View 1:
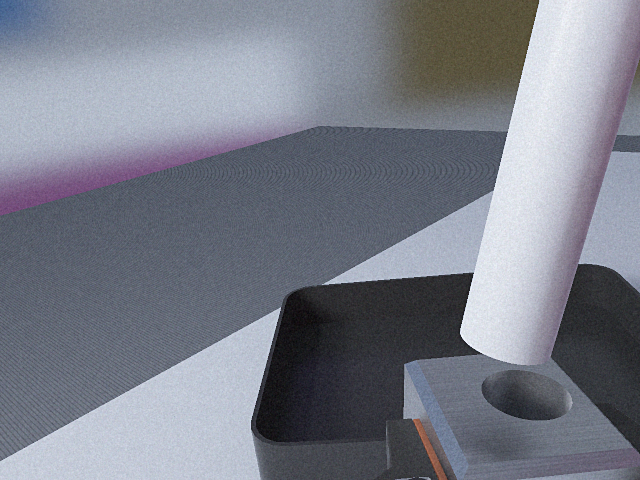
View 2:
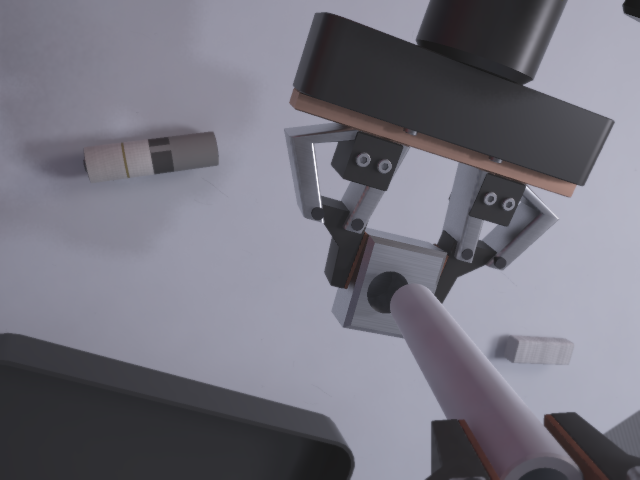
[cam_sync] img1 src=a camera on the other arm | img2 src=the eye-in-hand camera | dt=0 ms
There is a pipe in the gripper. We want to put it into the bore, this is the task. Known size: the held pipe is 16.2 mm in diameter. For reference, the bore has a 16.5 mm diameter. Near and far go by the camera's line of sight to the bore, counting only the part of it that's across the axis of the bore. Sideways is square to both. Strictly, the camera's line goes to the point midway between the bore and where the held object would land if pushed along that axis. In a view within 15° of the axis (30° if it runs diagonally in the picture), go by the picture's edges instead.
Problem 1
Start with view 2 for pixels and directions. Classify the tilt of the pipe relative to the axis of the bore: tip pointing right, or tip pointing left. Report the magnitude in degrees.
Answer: right, 10°
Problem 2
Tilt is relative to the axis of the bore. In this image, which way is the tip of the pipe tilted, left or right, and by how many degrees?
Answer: Right, 10 degrees
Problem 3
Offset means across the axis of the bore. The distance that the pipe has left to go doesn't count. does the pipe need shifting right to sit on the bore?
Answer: no
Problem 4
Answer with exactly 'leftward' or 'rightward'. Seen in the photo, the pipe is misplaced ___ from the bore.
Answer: rightward
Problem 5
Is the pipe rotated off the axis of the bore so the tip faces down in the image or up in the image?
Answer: down
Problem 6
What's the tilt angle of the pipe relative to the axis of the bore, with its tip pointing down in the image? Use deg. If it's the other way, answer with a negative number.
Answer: 2
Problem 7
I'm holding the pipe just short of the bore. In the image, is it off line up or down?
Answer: down
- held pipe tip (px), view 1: [504, 341]
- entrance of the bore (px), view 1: [525, 393]
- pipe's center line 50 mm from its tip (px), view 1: [580, 59]
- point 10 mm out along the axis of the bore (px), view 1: [530, 347]
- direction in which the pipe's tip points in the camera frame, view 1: [-0.14, 0.94, 0.30]
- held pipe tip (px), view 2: [412, 305]
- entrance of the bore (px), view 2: [388, 292]
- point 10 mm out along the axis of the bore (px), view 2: [397, 301]
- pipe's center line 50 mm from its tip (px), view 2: [452, 364]
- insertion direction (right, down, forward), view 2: [-0.23, -0.23, 0.95]
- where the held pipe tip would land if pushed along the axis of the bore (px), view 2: [400, 295]
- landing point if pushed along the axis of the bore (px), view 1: [499, 396]
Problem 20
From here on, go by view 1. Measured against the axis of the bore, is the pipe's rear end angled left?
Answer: no
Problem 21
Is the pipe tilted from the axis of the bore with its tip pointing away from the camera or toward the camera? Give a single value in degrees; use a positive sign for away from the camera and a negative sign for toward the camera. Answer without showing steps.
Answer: -5
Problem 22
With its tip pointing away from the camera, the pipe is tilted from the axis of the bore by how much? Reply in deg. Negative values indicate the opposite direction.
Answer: -5
